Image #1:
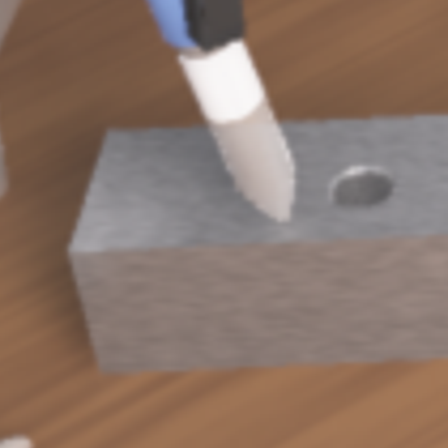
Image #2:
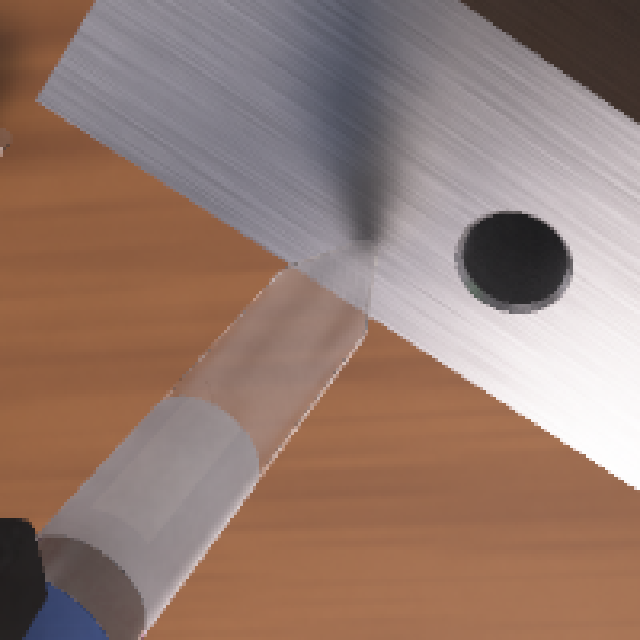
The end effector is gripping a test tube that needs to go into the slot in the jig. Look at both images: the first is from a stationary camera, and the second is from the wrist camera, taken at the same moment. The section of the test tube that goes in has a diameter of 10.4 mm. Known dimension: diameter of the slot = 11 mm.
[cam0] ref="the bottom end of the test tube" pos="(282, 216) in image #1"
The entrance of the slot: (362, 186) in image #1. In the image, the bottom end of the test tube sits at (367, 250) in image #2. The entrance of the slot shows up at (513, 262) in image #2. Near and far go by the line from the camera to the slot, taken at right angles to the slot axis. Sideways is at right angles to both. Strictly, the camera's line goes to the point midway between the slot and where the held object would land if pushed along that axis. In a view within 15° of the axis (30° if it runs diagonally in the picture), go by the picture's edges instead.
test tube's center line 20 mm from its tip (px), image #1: (245, 131)
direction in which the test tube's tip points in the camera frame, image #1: [0.20, 0.70, 0.69]
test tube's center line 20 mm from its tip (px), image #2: (253, 387)
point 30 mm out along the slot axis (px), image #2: (430, 498)
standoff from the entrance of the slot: 0.4 mm
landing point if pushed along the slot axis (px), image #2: (368, 248)
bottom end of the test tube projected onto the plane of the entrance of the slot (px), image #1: (283, 218)

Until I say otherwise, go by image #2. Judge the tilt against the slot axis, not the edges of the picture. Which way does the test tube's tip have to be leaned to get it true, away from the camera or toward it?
Away

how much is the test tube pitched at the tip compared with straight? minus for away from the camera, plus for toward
+5°

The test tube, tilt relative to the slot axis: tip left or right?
right

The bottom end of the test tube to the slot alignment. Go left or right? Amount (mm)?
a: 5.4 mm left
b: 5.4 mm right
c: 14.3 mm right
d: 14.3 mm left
c

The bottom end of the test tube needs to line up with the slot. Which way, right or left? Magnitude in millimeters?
right, 14.3 mm

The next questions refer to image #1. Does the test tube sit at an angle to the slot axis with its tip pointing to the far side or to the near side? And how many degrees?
far side, 4°

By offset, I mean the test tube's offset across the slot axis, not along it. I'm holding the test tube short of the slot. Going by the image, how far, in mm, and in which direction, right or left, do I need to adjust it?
14.5 mm, right

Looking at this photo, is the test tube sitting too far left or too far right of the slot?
It's sitting too far left.
